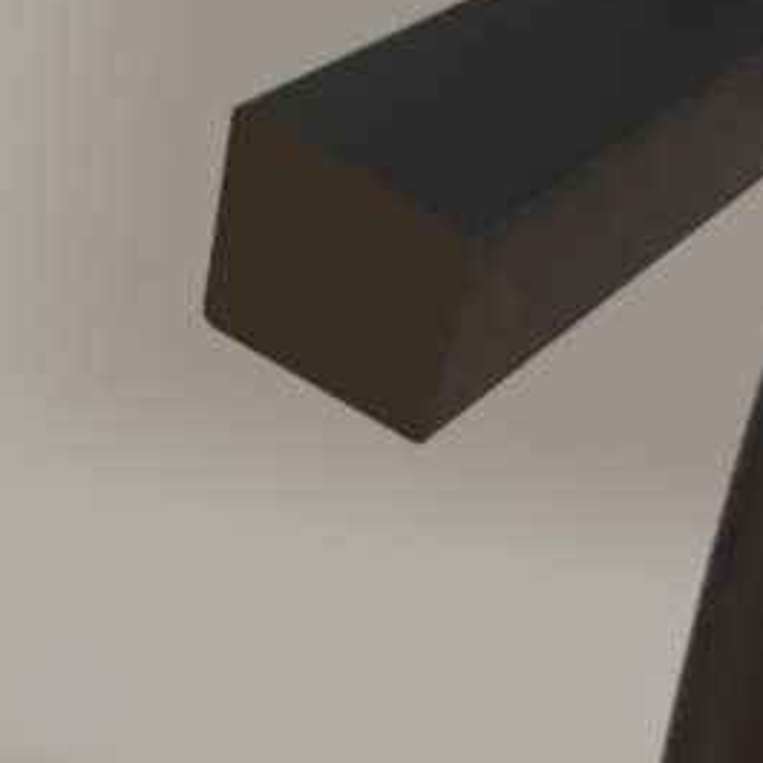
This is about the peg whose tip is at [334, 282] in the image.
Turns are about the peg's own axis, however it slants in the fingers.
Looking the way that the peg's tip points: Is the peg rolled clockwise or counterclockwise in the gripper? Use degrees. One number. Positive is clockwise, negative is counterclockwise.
-31
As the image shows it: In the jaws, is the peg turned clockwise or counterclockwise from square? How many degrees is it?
clockwise, 31 degrees
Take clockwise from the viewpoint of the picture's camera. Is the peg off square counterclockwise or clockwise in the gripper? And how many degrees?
clockwise, 31 degrees
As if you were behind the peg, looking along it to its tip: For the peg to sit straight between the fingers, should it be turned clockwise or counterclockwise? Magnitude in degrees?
clockwise, 31 degrees
